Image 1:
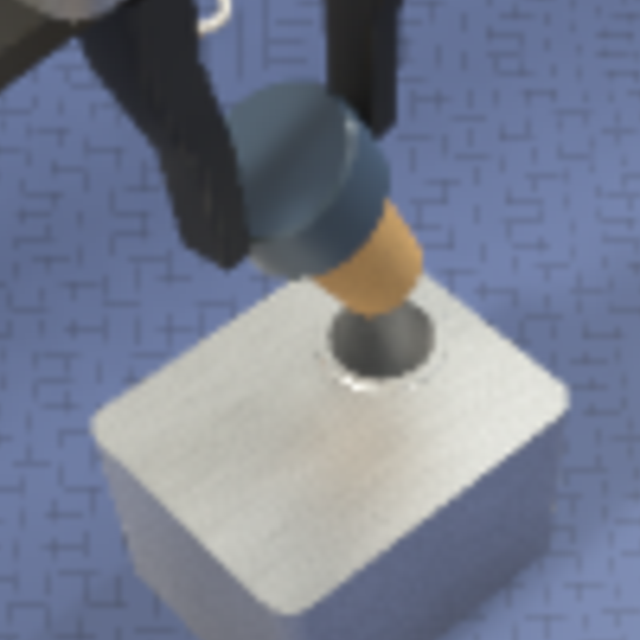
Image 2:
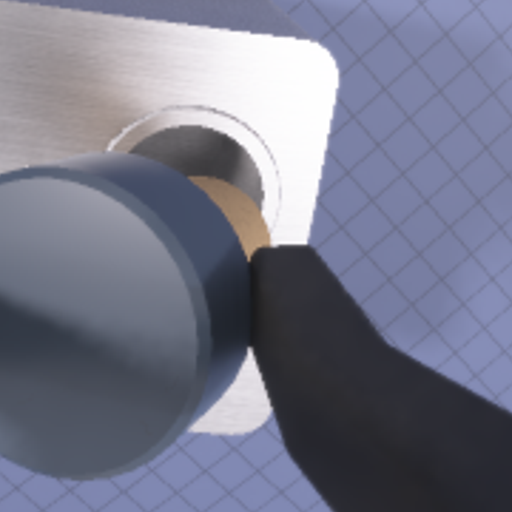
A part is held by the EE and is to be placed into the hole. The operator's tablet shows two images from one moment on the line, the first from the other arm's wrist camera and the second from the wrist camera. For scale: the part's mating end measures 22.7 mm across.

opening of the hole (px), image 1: (382, 337)
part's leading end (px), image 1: (379, 271)
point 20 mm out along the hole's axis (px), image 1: (379, 270)
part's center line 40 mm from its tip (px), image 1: (282, 169)
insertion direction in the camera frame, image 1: [-0.01, 0.50, 0.87]
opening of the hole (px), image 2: (187, 199)
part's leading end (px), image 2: (202, 248)
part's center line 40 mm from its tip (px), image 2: (68, 321)
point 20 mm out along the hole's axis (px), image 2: (202, 249)
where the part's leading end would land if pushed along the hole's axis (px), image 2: (187, 199)
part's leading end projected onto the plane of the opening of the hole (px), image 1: (382, 336)
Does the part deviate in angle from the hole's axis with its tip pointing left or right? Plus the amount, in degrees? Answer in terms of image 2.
right, 22°
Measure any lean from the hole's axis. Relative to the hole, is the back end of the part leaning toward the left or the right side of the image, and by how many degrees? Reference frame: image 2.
Toward the left side, 22 degrees
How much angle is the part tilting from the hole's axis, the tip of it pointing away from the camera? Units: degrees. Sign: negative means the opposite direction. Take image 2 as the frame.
17
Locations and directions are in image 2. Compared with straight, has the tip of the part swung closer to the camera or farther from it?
farther
